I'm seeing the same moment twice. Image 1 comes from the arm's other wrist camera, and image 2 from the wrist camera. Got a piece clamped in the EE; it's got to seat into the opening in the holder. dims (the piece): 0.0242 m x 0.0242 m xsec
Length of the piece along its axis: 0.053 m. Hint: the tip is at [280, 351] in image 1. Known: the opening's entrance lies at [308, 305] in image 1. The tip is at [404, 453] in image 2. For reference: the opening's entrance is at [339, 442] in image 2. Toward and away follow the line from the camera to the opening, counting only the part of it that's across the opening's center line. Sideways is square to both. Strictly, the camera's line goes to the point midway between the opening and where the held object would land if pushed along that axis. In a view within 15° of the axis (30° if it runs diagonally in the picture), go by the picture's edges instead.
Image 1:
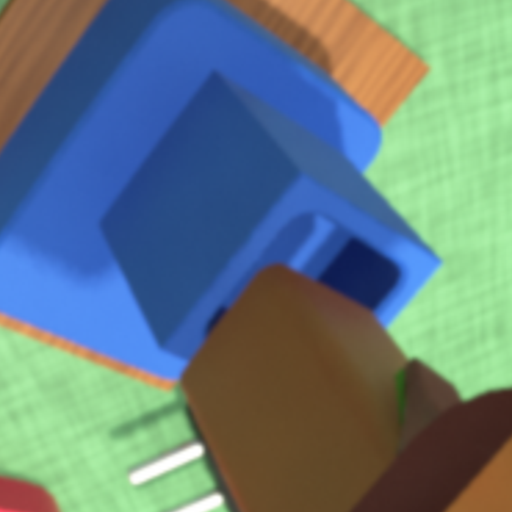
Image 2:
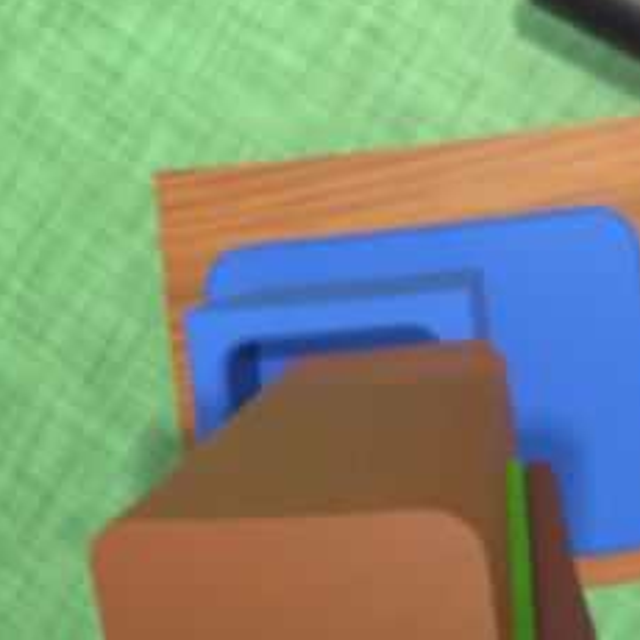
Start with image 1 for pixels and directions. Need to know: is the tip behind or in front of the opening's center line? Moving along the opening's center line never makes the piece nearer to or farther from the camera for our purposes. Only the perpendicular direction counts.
behind

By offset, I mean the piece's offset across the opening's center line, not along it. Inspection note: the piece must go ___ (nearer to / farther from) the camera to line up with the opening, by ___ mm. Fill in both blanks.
Nearer to, 1.8 mm

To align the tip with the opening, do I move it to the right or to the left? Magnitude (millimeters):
right, 7.3 mm

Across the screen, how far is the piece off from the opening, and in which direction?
7.3 mm to the left

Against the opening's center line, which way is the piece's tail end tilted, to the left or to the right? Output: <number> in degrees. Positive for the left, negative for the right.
0

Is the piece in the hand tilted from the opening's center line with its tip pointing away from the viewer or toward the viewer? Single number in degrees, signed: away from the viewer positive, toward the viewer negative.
3

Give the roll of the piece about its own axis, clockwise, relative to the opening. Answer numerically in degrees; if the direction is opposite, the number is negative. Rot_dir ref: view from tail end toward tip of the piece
-1

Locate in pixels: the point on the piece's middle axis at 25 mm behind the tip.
[349, 461]

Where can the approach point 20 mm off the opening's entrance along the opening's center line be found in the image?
[368, 389]

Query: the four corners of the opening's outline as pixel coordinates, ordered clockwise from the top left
[303, 207], [412, 273], [313, 389], [198, 339]

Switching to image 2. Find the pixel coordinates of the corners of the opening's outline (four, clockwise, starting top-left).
[220, 344], [437, 327], [462, 535], [246, 547]

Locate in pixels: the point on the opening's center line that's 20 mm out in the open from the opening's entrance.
[303, 489]

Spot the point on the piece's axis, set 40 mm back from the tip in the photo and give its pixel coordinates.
[339, 607]

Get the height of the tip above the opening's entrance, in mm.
3.0 mm

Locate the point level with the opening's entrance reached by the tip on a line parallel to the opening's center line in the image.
[407, 447]

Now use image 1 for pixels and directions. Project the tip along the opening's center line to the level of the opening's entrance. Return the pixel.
[272, 339]
